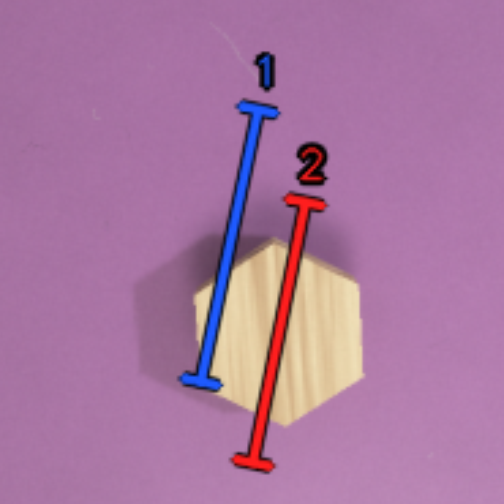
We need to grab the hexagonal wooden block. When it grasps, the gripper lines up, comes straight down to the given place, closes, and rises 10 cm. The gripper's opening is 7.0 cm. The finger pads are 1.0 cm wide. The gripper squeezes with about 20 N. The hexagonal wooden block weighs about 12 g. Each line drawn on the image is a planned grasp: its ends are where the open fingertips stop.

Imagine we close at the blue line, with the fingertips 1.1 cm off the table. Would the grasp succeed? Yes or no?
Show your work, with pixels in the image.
Open fingertips: [200, 381] and [258, 109]
Way in: a finger hits the hexagonal wooden block at [222, 391].
Answer: No
